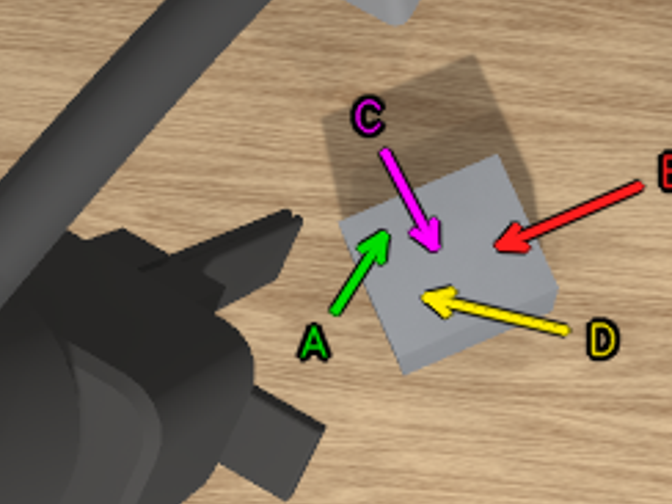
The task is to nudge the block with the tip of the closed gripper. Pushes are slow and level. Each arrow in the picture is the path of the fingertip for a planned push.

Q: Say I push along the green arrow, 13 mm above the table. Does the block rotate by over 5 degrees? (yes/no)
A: yes
